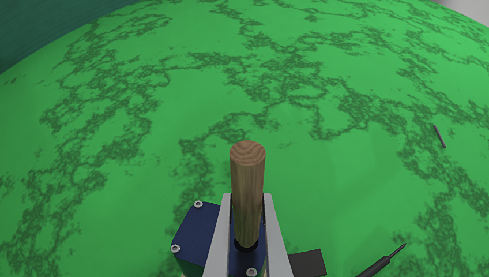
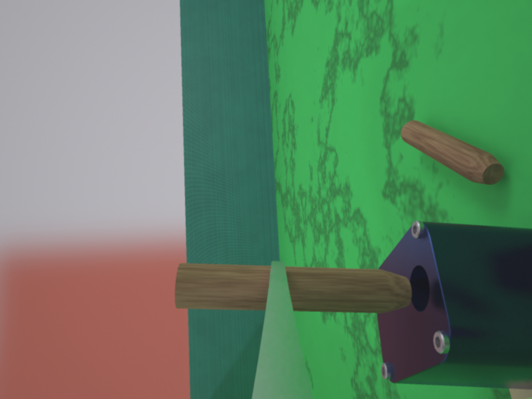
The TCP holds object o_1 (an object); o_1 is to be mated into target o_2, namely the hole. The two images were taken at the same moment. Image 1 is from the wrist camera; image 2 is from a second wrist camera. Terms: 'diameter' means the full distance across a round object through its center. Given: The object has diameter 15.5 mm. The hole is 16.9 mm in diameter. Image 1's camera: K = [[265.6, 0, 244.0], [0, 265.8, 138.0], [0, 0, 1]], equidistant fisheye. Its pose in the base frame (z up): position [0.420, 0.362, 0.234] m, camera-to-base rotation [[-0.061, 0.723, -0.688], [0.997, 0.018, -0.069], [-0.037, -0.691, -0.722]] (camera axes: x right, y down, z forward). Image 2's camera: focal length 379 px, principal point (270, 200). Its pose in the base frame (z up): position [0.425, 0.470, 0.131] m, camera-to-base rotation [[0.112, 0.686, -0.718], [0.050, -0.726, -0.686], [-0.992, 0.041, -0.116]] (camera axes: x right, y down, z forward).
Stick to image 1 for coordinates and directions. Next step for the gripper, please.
Shift the object 2.2 mm away from the viewer. Then guide it straight in.
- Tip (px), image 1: (246, 240)
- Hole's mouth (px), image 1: (246, 241)
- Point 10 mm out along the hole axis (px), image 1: (246, 234)
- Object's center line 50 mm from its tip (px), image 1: (247, 196)
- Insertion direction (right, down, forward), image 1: [0.00, 0.77, 0.63]
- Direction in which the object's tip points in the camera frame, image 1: [0.00, 0.75, 0.66]
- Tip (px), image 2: (405, 291)
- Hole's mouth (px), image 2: (419, 288)
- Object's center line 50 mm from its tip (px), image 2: (268, 287)
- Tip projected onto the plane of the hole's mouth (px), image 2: (421, 292)
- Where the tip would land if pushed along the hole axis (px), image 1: (246, 244)
